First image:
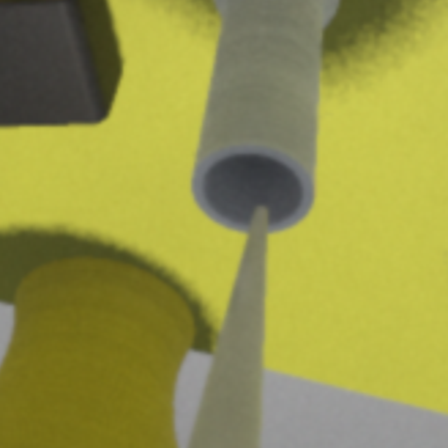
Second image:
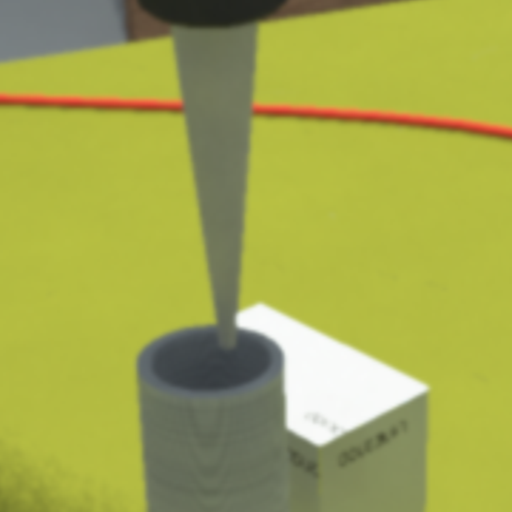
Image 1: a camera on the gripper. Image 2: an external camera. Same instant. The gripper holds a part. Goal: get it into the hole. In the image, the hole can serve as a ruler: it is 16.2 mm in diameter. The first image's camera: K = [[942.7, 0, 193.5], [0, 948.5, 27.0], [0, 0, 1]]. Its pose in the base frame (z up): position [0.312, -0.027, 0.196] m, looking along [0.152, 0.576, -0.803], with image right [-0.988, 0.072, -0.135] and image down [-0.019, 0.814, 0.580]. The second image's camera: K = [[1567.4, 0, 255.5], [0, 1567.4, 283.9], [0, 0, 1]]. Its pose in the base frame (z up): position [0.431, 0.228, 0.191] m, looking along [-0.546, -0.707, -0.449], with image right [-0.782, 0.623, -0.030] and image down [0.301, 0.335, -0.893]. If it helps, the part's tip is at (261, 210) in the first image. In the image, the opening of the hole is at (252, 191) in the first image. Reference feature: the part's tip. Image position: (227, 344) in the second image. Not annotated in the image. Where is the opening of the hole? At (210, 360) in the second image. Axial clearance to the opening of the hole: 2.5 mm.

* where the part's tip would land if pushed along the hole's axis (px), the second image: (228, 361)
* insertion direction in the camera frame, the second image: [0.03, 0.89, 0.45]
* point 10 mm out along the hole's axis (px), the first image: (246, 239)
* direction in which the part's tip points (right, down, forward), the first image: [0.18, -0.63, 0.76]
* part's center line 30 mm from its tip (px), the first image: (234, 385)
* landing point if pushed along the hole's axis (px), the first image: (262, 199)
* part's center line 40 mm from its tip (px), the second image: (216, 61)
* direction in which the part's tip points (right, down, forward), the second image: [0.03, 0.85, 0.52]

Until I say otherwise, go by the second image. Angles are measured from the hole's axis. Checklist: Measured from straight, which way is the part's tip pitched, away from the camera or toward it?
The tip is pitched 5° away from the camera.

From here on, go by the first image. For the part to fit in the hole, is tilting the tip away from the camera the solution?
Yes
